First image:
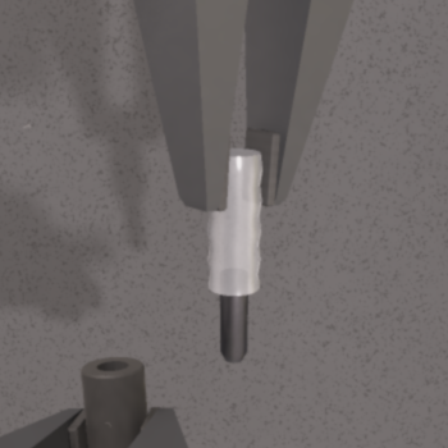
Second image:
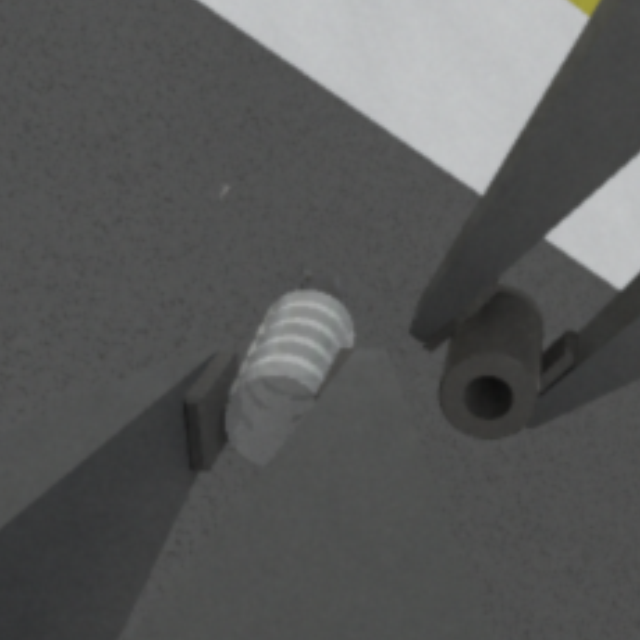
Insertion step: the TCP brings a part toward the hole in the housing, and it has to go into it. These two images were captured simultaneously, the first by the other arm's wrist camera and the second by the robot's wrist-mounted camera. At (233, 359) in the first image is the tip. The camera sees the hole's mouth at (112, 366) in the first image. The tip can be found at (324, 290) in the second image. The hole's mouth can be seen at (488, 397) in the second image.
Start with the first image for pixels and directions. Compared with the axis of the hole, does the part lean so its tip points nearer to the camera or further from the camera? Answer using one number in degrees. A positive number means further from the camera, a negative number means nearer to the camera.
8

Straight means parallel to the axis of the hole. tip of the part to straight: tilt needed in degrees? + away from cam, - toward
-8°

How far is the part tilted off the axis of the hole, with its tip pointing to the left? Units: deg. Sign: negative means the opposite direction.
1
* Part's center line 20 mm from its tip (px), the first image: (234, 273)
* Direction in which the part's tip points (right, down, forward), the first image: [-0.03, 0.90, 0.44]
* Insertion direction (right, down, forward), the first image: [0.00, 0.95, 0.31]
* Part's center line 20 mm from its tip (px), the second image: (305, 341)
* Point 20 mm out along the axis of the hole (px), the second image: (476, 476)
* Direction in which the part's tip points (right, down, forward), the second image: [-0.08, -0.25, 0.96]
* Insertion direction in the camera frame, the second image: [-0.01, -0.37, 0.93]
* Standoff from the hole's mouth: 0.4 mm
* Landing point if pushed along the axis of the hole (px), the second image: (324, 289)
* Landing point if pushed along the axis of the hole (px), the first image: (233, 361)
